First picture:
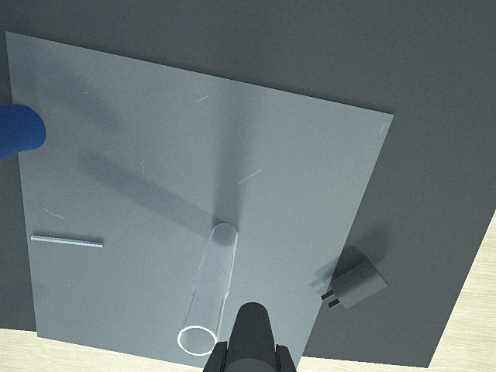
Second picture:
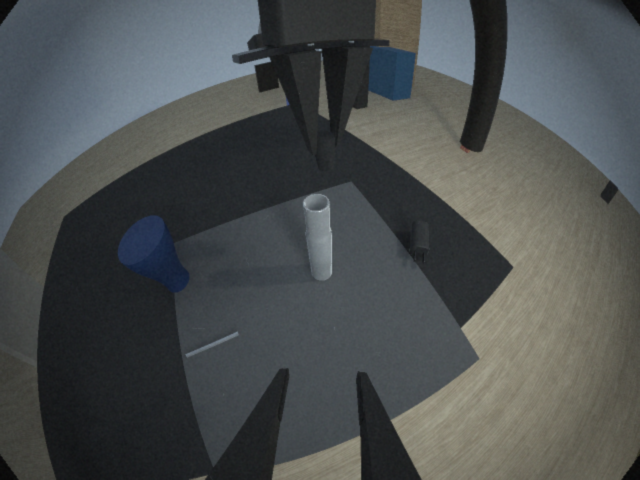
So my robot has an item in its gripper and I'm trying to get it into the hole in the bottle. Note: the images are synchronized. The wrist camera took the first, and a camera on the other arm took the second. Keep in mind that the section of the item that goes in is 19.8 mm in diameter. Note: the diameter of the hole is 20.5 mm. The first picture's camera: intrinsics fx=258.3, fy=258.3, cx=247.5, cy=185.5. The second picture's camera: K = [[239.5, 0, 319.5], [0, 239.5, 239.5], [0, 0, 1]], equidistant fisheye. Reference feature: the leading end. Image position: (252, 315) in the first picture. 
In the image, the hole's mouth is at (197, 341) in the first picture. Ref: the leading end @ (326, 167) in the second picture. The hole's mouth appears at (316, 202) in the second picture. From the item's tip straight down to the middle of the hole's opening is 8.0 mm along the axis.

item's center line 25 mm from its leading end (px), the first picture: (251, 360)
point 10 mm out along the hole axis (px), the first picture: (192, 357)
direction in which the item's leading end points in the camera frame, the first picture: [0.05, -0.25, 0.97]
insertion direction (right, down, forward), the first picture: [0.05, -0.33, 0.94]
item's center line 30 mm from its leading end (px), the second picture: (323, 139)
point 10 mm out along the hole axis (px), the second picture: (315, 193)
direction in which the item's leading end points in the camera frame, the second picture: [0.10, 0.67, 0.74]
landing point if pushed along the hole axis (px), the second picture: (326, 173)
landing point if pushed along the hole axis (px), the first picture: (253, 302)
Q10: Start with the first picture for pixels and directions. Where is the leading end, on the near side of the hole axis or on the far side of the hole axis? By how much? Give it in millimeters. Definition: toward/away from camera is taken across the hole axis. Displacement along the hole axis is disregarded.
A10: near side, 33.6 mm
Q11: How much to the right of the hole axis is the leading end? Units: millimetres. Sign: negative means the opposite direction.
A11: 27.1
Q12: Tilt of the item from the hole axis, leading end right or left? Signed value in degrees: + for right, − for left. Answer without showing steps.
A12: 1
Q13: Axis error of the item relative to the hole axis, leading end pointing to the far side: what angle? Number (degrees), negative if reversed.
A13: 5
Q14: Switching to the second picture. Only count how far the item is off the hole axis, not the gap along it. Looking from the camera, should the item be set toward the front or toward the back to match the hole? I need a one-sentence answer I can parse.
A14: It should be set toward the front.
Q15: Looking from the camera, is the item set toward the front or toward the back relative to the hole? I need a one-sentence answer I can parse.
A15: It is set toward the back.
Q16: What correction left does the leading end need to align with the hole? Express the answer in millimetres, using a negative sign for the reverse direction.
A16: 11.0
